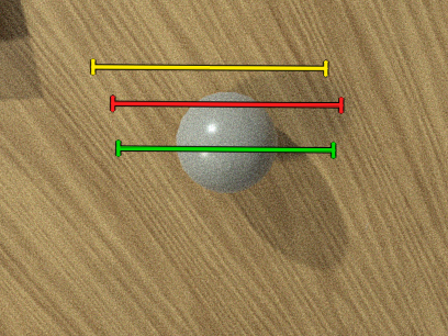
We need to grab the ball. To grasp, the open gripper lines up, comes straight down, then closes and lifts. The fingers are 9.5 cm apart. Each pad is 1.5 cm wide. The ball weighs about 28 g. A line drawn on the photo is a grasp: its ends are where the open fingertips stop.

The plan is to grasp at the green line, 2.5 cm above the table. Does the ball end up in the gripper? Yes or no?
Yes
